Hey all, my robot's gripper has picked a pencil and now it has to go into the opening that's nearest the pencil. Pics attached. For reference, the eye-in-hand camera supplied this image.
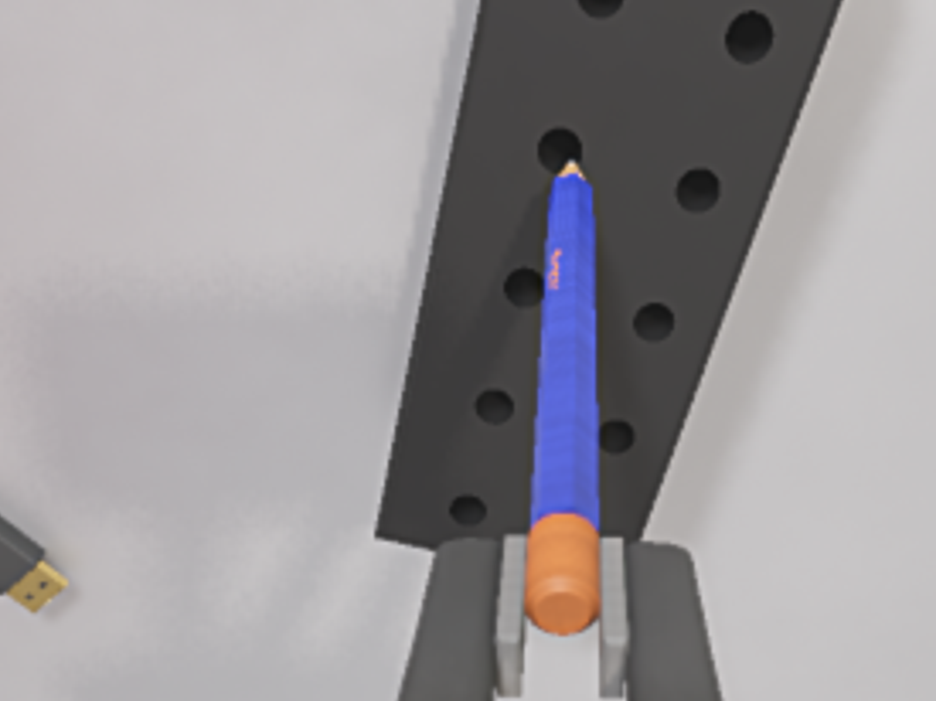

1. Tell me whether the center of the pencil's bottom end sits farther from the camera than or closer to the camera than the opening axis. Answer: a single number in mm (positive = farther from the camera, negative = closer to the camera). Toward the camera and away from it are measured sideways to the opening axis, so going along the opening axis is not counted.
1

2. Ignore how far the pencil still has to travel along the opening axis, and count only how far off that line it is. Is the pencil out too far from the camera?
Yes

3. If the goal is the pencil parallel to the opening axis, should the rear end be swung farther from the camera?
no

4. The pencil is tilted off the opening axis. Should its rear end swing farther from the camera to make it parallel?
no

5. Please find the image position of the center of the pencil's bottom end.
(571, 162)

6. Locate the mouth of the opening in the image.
(560, 151)

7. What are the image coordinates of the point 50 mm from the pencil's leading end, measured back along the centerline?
(569, 289)

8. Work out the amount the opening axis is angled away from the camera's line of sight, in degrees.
16°

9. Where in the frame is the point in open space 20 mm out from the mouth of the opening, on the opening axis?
(558, 188)

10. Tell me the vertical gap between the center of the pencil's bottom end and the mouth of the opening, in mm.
1 mm

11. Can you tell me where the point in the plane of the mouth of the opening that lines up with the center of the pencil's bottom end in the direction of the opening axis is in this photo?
(571, 160)

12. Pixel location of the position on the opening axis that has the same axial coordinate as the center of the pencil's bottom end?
(559, 153)

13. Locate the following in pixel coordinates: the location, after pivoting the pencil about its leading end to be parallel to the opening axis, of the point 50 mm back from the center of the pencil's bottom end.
(569, 273)

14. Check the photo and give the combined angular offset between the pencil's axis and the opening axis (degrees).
3°
